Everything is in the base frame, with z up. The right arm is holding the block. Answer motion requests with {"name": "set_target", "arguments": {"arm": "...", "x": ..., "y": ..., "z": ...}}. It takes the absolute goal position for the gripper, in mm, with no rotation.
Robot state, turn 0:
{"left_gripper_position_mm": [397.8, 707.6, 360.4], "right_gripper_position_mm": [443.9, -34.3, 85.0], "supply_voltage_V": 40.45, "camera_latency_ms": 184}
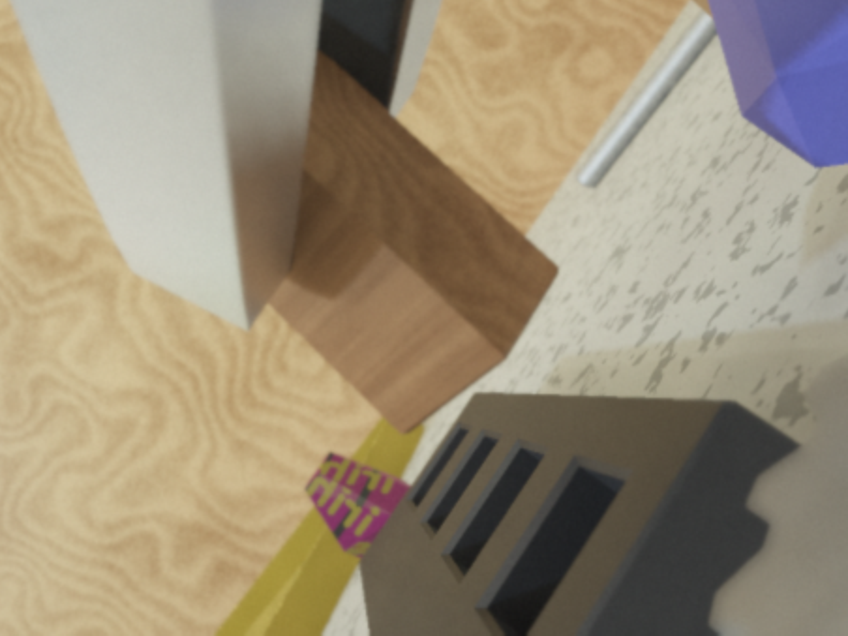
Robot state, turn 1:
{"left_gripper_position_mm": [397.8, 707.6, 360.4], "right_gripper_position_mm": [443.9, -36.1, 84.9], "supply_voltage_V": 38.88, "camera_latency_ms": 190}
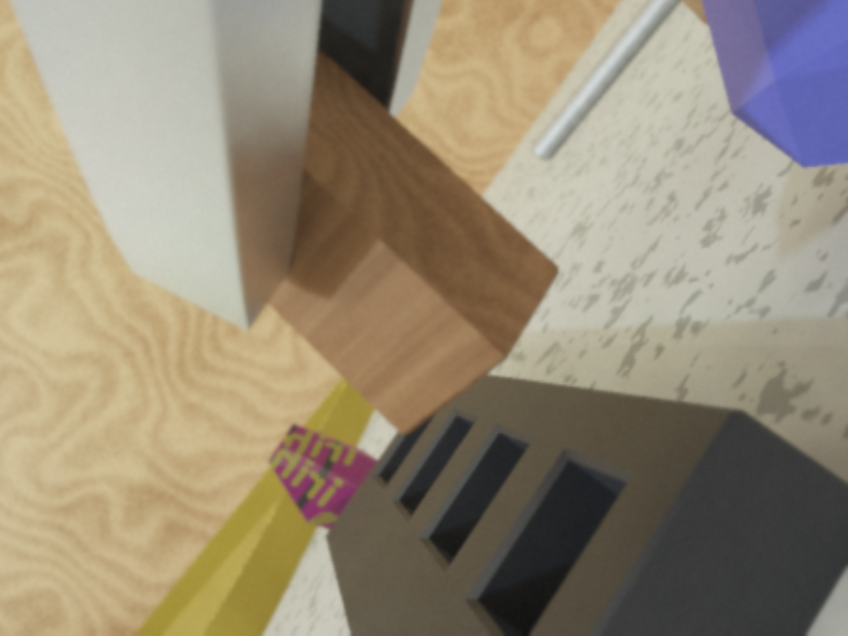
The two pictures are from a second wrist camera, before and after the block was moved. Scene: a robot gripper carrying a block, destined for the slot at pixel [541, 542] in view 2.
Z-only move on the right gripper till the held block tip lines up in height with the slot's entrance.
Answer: {"name": "set_target", "arguments": {"arm": "right", "x": 443.9, "y": -36.1, "z": 71.7}}
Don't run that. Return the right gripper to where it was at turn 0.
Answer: {"name": "set_target", "arguments": {"arm": "right", "x": 443.9, "y": -34.3, "z": 85.0}}
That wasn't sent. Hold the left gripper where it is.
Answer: {"name": "set_target", "arguments": {"arm": "left", "x": 397.8, "y": 707.6, "z": 360.4}}
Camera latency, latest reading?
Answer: 190 ms
